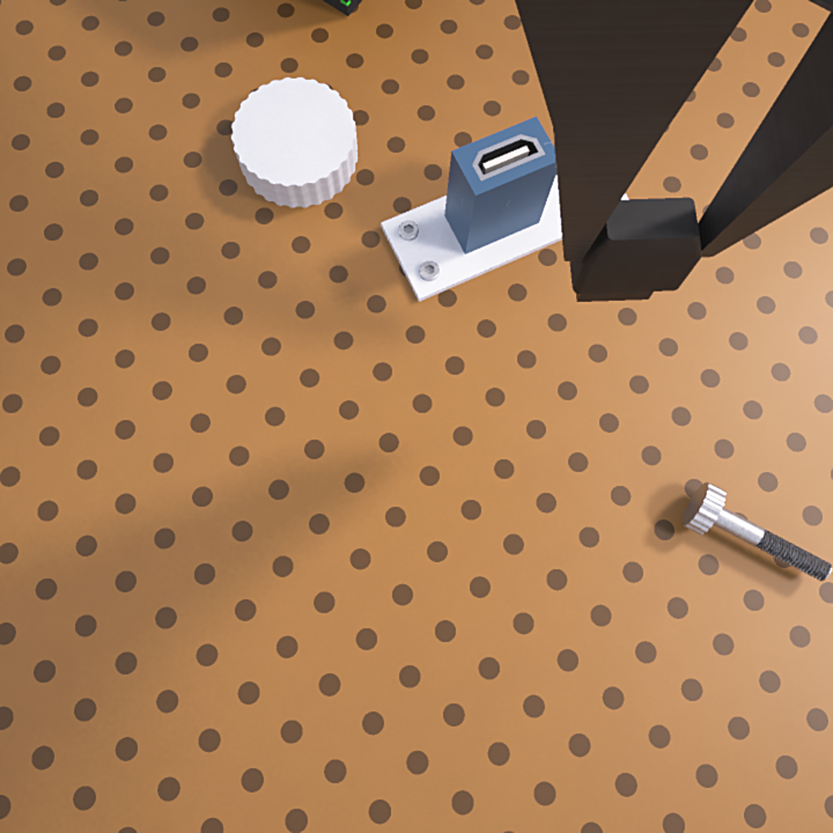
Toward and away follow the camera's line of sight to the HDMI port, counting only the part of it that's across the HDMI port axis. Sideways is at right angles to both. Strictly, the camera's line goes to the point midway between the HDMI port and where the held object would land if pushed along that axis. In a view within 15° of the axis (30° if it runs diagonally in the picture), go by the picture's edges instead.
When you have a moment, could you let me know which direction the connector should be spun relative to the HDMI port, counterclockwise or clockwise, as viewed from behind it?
Counterclockwise
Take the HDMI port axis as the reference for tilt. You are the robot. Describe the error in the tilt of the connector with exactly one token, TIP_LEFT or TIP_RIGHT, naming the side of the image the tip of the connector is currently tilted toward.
TIP_RIGHT
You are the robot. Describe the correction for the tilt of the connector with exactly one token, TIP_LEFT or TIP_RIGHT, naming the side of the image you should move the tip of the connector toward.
TIP_LEFT
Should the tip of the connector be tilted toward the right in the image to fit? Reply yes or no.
no
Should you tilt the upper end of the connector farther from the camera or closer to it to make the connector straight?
closer
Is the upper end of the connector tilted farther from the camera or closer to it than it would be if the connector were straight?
farther
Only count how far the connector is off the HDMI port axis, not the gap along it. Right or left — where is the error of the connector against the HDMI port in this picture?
Right
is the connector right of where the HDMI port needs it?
yes
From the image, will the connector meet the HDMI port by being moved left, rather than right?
Yes
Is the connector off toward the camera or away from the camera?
toward the camera
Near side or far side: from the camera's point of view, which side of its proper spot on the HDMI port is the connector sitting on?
Near side
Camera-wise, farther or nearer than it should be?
Nearer
